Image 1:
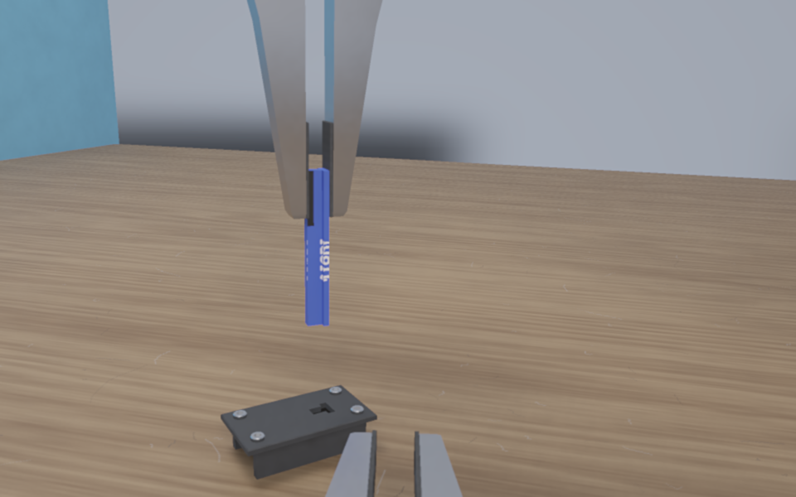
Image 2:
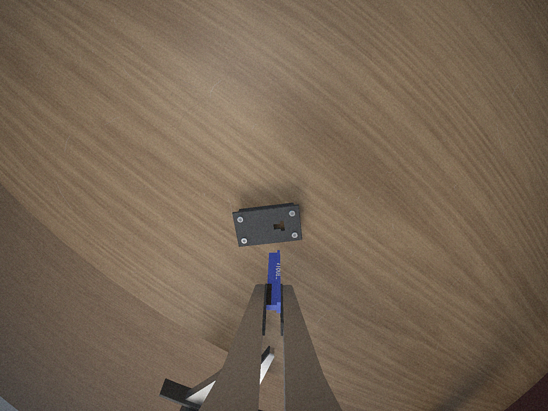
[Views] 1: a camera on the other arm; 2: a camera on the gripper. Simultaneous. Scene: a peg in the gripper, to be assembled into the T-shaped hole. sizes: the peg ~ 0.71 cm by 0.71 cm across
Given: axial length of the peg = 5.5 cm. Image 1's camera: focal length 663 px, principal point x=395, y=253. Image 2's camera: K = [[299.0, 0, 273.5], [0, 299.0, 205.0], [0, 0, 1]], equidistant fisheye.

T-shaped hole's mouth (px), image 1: x=320, y=409
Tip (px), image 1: x=316, y=323
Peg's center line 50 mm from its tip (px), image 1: x=315, y=183
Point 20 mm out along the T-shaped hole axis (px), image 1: x=320, y=360
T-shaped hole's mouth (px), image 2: x=278, y=226
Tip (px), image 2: x=274, y=254
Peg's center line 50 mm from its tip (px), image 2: x=273, y=301
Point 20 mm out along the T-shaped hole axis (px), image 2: x=279, y=237
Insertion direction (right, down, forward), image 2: [0.01, -0.33, 0.94]
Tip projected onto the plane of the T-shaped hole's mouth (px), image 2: x=274, y=231
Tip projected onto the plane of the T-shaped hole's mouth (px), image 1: x=316, y=416
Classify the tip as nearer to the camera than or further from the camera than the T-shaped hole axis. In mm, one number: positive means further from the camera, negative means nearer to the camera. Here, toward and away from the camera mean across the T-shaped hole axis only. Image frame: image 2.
4.5
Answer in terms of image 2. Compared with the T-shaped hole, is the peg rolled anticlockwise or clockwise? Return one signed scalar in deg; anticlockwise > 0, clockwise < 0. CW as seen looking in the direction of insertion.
-8
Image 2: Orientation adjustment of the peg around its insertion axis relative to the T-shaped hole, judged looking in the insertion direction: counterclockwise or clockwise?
counterclockwise
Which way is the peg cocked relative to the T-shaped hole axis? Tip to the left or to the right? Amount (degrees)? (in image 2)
0 deg
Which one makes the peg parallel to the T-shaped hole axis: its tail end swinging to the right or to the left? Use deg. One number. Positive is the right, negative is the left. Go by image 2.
0
